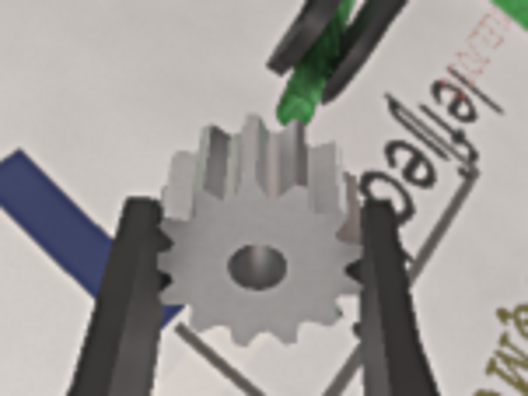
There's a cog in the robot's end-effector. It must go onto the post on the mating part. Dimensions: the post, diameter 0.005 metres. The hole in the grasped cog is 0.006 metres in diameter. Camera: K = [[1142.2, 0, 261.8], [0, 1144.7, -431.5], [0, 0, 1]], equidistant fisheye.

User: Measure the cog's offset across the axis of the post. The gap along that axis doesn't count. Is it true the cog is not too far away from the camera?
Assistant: Yes

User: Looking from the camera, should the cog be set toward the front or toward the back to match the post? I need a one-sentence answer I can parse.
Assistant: It should be set toward the back.

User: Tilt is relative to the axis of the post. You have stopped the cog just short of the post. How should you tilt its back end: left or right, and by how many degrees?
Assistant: Left, 10.3°

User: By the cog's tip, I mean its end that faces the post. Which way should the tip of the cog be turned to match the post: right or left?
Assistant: Right

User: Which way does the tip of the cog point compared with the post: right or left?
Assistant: Left
